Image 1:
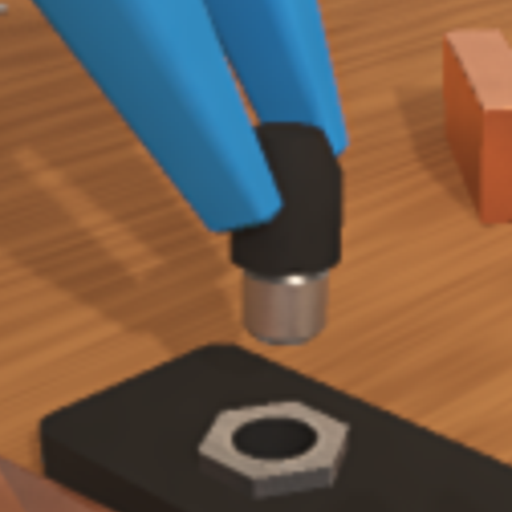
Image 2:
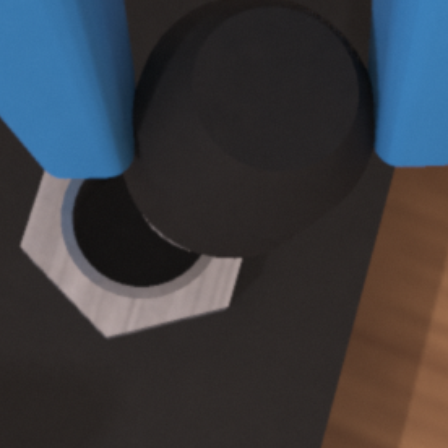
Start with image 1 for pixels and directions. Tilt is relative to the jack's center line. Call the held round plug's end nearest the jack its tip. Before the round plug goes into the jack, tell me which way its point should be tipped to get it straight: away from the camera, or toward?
Away
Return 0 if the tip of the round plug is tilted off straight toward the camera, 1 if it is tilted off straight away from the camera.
0
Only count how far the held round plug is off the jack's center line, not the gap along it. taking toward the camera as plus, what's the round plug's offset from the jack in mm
-5.7 mm
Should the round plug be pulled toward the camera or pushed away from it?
pulled
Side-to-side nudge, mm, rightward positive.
-1.8 mm
